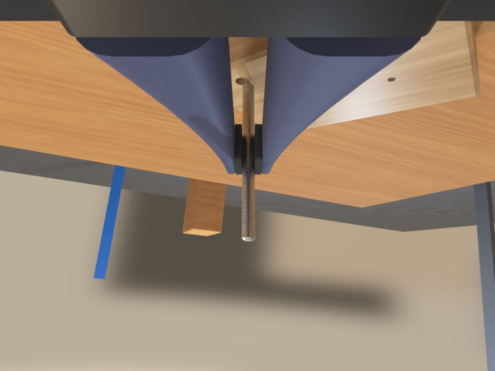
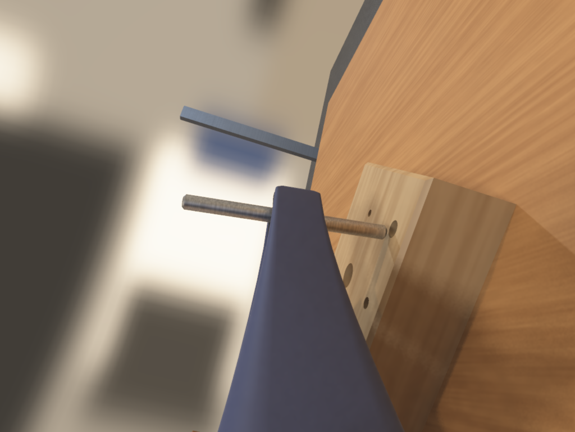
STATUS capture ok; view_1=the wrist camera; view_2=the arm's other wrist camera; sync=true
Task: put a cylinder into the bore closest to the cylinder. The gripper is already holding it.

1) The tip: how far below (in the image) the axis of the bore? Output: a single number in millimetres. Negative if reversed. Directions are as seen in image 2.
2
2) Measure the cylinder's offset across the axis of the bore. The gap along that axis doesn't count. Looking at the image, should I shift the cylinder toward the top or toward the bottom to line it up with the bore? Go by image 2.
Shift it toward the top of the image.
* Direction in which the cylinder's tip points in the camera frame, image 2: [0.98, 0.15, 0.14]
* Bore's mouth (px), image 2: (393, 229)
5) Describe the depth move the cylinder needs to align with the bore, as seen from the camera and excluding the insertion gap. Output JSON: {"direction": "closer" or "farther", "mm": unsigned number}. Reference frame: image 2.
{"direction": "closer", "mm": 2}
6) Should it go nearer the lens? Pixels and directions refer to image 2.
Yes
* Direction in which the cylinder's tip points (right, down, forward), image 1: [0.00, -0.94, 0.33]
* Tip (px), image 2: (384, 232)
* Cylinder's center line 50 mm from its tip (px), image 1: (248, 217)
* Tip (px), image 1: (248, 85)
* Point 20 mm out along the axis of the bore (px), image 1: (237, 131)
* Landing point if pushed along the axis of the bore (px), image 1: (248, 82)
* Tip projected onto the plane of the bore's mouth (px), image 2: (389, 233)
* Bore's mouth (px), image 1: (242, 81)
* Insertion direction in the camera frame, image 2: [0.95, 0.27, 0.14]
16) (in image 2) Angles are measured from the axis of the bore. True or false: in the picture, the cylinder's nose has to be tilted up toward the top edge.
False
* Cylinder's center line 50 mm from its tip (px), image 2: (210, 205)
